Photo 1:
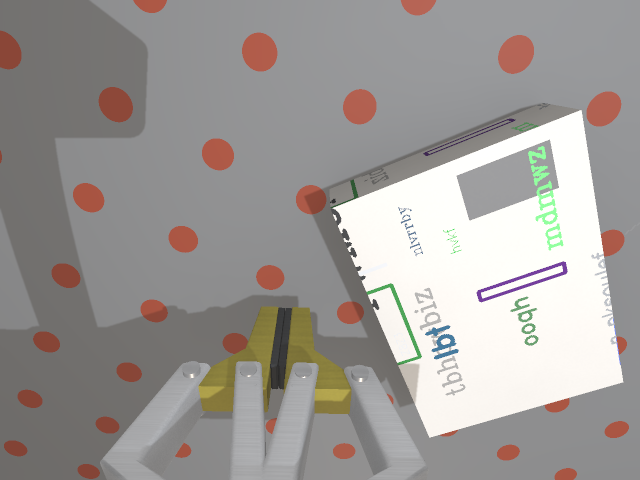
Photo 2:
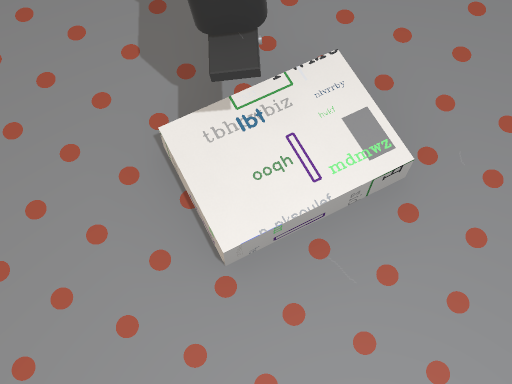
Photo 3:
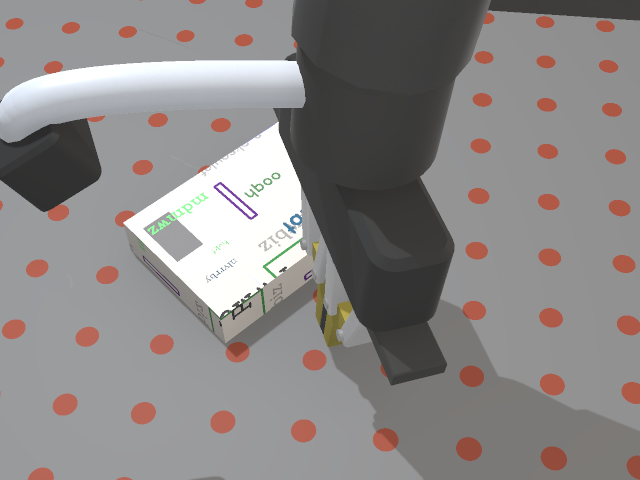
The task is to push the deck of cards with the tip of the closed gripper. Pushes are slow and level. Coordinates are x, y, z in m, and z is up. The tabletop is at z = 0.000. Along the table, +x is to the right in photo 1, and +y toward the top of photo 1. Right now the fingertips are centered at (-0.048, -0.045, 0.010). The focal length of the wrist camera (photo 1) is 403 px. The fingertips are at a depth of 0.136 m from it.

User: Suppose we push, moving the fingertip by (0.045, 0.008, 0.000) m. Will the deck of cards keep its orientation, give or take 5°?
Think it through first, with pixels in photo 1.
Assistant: The push goes from (285, 318) to (421, 298).
In photo 1, it goes mostly right.
The center of mass is at (480, 288).
The push's line passes through the center of mass.
Pushing right, through the center of mass, slides it with almost no turn.
Answer: Yes.

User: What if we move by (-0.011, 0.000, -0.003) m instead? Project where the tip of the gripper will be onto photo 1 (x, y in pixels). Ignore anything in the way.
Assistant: (254, 312)

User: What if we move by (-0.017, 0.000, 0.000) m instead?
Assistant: (235, 318)

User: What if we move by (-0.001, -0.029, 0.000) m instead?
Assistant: (285, 384)
